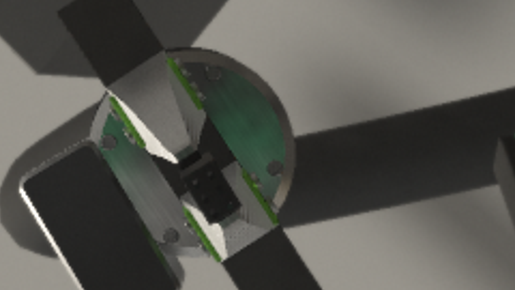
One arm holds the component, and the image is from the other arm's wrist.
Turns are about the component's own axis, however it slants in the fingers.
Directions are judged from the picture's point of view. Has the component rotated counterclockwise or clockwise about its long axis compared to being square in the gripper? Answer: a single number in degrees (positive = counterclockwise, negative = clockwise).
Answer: -2
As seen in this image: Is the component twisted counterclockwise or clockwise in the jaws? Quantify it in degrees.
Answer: clockwise, 2 degrees
